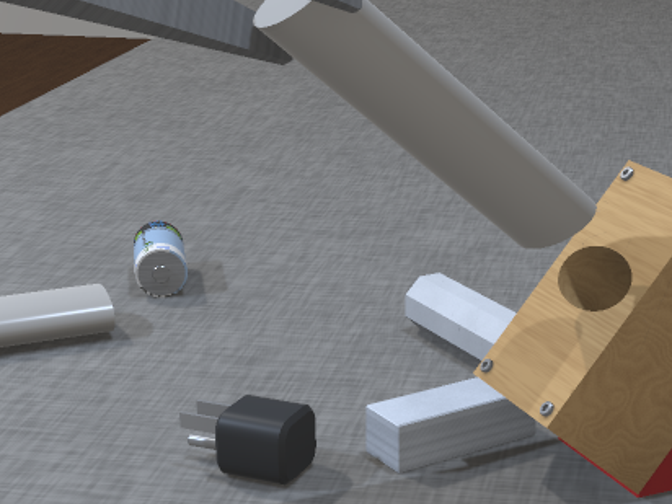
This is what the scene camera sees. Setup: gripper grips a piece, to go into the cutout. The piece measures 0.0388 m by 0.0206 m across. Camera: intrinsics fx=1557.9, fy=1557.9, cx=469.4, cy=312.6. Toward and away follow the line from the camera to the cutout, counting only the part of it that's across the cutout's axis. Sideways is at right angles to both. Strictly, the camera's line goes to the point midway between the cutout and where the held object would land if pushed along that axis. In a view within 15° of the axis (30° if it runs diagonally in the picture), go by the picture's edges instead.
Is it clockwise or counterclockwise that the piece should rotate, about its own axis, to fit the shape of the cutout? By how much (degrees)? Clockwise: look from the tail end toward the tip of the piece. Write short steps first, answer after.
Across its tip, its midline runs from [549, 246] to [561, 200]
Matched to the cutout, that would run from [539, 245] to [572, 200]
So it's rolled about 34° counterclockwise
Answer: 34 deg clockwise

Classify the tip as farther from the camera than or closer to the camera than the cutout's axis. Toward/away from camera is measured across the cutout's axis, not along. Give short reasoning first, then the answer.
Tip at [555, 223], cutout at [594, 278]
Gap along the axis ≈ 26.5 mm
Pushed straight in, it lands at [600, 261]
Its miss has a component of 5.6 px farther from the camera
Scale that way ≈ 1.58 px/mm
Offset = 5.6 / 1.58 = 3.5 mm
Answer: farther

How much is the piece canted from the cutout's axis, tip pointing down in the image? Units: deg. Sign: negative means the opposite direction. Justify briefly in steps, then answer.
Tip at [555, 223]
50 mm back along its center line: [464, 145]
If it were straight, that would be at [464, 145]
The difference has a component of 0.9 px up in the image
At about 2.89 px/mm, that's 0.9 / 2.89 = 0.3 mm
Its tail end leans asin(0.3 / 50) = 0° that way
Answer: 0

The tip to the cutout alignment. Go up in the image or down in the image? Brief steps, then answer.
Tip at [555, 223], cutout at [594, 278]
Gap along the axis ≈ 26.5 mm
Pushed straight in, it lands at [600, 261]
Its miss has a component of 17.1 px up in the image
Scale that way ≈ 2.69 px/mm
Offset = 17.1 / 2.69 = 6.4 mm
Answer: down
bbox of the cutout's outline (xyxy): [558, 245, 631, 311]
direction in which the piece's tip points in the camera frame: [0.66, 0.51, 0.55]
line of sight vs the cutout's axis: 54 deg
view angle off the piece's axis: 56 deg
